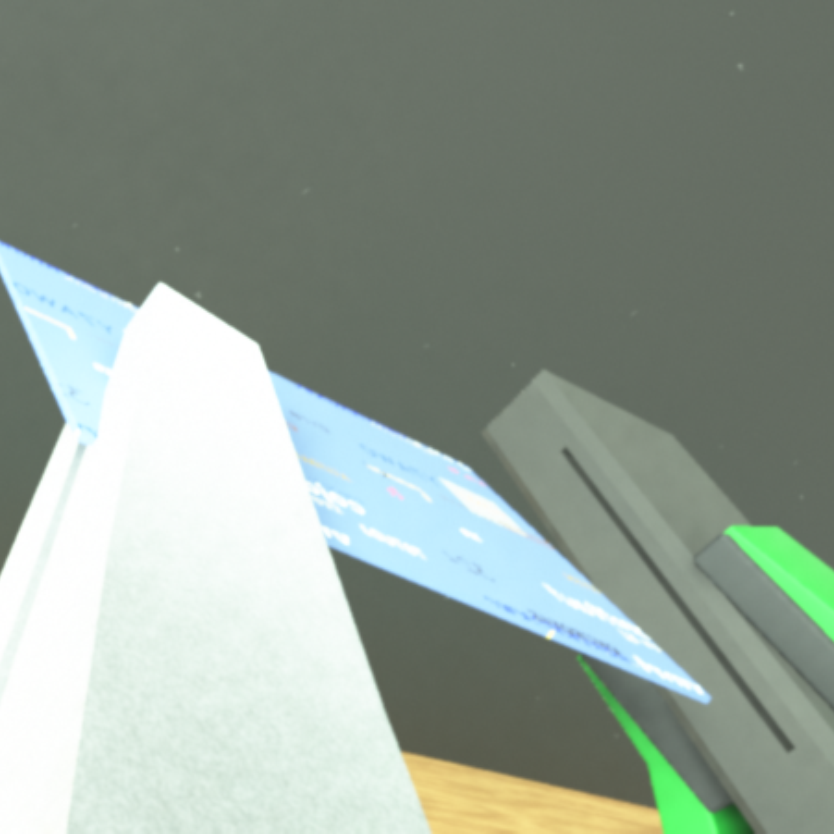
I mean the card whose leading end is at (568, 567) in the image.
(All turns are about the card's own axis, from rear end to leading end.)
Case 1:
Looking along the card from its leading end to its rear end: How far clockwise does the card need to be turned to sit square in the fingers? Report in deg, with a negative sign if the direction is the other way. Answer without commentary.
-11
